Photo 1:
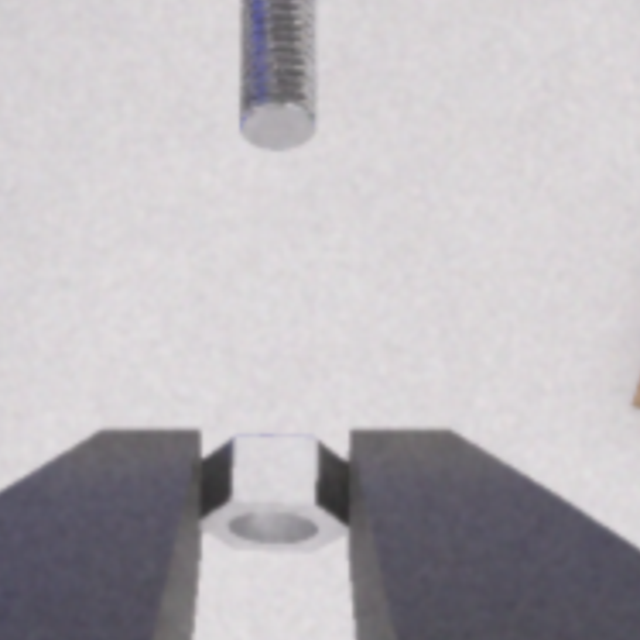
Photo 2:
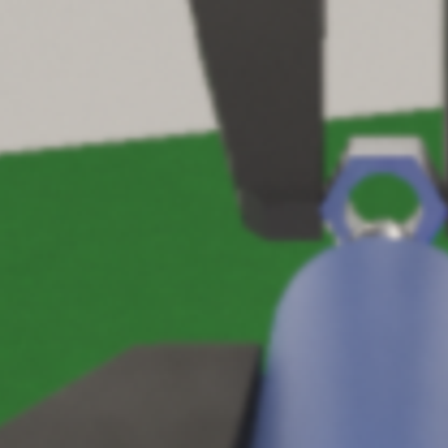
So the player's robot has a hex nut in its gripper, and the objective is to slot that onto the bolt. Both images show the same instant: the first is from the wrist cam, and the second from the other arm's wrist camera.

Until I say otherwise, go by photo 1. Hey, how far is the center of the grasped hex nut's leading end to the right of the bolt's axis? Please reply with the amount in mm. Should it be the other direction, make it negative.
0.0

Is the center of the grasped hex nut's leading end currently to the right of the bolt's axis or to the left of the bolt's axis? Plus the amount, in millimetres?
0.0 mm

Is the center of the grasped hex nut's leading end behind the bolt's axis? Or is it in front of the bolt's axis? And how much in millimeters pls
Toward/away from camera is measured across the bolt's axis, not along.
Behind, 2.7 mm

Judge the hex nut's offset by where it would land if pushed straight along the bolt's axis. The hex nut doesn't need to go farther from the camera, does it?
No, it doesn't.
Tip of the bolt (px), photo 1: (277,130)
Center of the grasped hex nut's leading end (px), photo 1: (276,460)
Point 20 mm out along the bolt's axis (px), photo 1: (277,374)
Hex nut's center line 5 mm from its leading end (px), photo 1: (273,526)
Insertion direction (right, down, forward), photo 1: [0.02, -0.94, 0.33]
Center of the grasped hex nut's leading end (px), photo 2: (383,209)
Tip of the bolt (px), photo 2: (382,261)
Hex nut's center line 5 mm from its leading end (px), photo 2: (385,193)
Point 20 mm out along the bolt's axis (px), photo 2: (382,193)
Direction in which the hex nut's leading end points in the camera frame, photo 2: [-0.10, 0.40, -0.91]
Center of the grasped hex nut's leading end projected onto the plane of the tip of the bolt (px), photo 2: (383,298)
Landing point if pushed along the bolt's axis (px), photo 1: (277,150)
